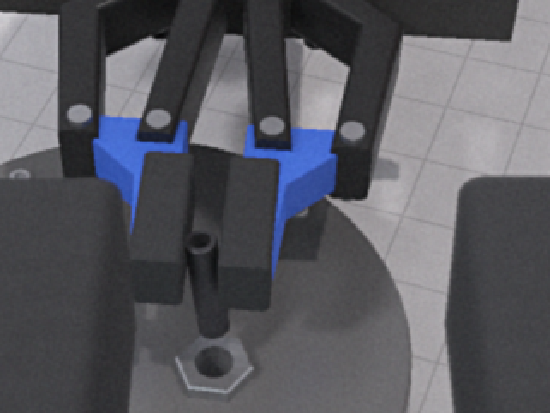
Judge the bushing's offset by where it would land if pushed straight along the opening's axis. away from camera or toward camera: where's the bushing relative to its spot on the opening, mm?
away from camera, 2.1 mm
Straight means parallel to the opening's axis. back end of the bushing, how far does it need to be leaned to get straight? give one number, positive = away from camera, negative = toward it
-6°
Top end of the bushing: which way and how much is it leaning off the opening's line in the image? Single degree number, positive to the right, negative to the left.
-3°
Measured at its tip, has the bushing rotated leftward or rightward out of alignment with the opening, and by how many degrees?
Rightward, 3°
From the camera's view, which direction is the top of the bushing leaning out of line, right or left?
Left
